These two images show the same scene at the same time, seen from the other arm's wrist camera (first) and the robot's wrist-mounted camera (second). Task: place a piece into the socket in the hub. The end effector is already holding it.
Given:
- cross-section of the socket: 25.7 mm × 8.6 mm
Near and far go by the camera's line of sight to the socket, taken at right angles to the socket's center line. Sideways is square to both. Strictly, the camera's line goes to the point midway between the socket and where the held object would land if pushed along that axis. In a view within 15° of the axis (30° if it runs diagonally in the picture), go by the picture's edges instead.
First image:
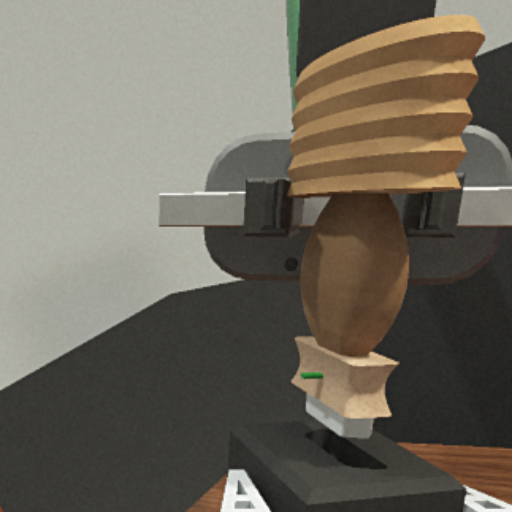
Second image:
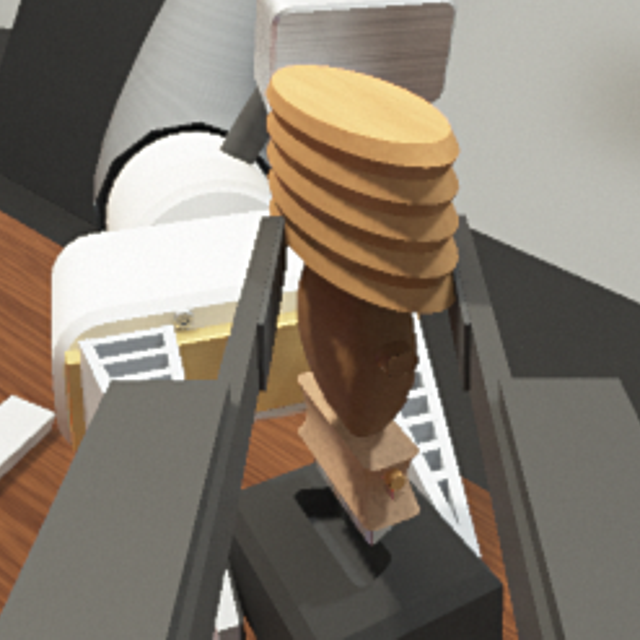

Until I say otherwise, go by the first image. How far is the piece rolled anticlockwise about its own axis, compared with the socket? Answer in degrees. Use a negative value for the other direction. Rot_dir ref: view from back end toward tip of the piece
-2
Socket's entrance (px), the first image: (340, 448)
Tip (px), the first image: (333, 422)
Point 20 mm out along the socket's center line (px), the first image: (350, 362)
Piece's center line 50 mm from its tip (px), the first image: (359, 186)
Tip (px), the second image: (355, 498)
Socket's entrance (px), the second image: (343, 529)
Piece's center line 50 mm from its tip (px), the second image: (353, 231)
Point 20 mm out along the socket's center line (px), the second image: (342, 427)
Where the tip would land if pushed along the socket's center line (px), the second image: (355, 528)
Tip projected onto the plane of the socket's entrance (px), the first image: (330, 447)

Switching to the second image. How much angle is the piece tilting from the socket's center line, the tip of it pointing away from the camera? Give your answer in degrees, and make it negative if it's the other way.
0

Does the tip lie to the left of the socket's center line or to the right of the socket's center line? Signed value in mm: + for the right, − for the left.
+2.1

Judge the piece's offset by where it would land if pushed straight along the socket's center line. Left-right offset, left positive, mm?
-2.1 mm
